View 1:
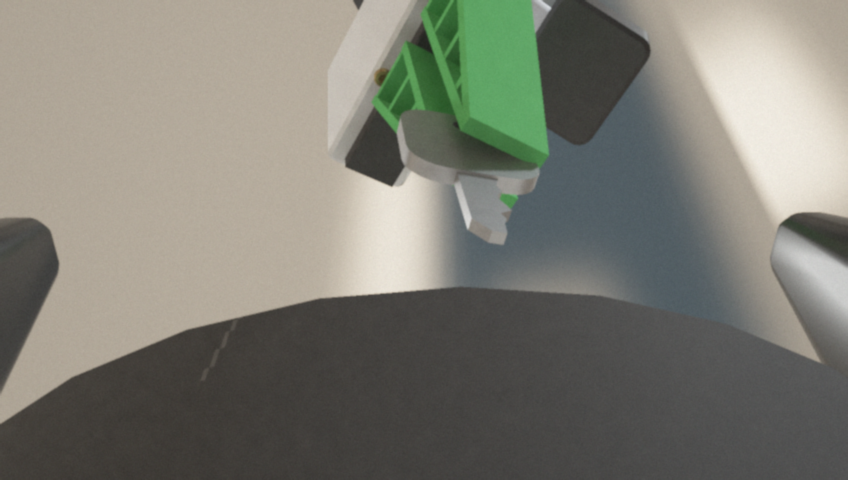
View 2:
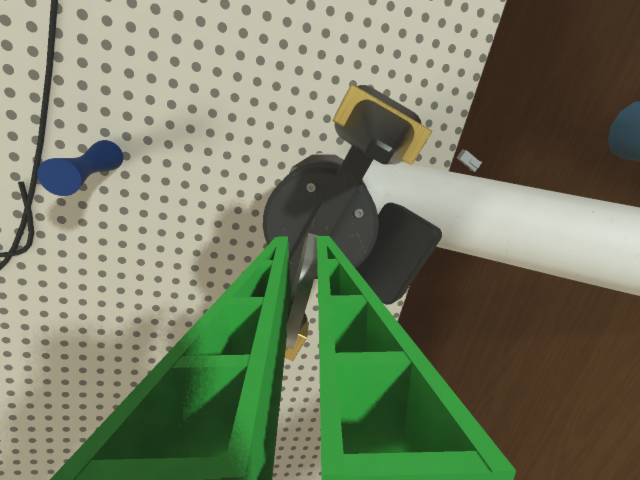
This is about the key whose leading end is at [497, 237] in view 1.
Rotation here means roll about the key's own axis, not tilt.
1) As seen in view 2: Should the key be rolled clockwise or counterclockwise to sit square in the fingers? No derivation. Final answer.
counterclockwise

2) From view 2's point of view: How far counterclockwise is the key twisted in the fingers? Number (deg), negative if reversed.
-16
